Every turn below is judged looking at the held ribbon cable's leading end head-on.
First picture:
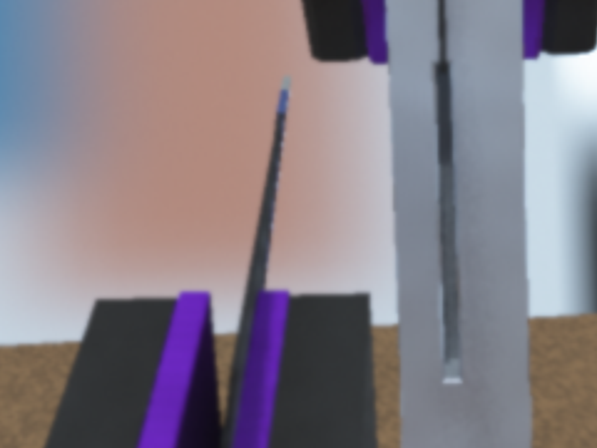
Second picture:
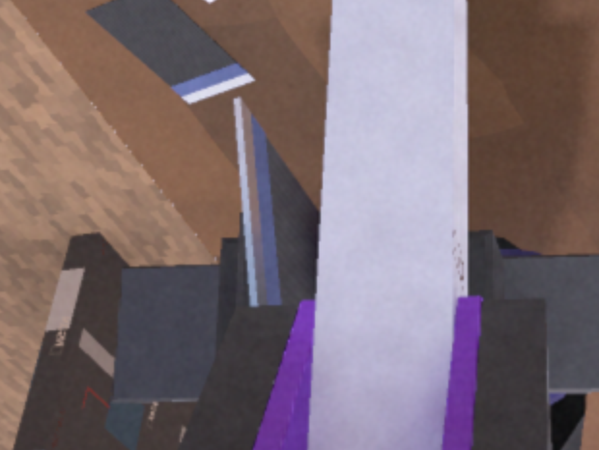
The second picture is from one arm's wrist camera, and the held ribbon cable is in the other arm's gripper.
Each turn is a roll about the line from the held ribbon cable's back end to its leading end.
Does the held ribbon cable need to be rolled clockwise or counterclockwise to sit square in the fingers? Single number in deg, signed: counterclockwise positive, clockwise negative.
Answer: -9
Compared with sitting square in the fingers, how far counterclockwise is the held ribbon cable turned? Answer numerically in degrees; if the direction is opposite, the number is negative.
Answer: +9
